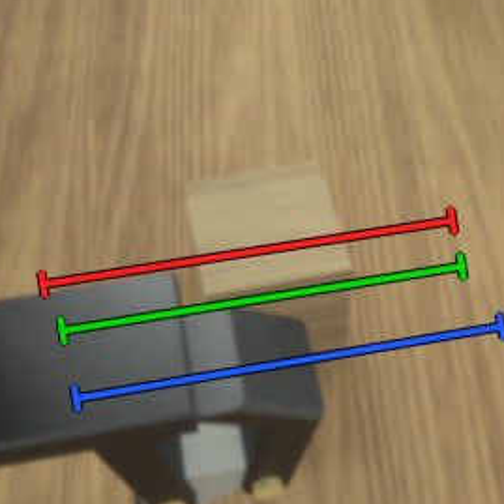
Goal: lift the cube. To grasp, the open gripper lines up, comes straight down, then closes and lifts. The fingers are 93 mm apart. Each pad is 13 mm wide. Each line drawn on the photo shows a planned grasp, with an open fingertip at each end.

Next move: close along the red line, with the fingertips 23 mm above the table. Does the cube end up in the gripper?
Yes
